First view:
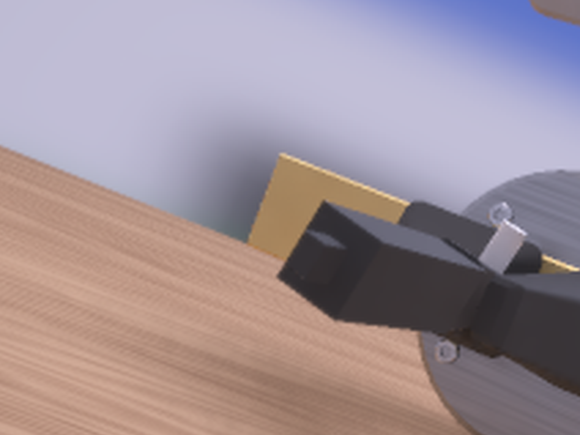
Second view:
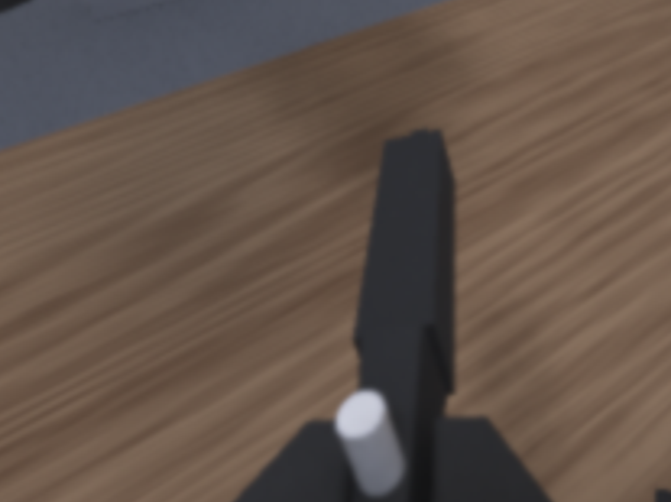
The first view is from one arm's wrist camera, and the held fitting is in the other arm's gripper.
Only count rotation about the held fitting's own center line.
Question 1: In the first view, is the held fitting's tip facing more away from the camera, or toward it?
toward
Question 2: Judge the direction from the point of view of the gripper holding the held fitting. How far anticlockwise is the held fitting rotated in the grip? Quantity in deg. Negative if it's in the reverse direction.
+12
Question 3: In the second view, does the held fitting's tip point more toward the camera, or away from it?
away
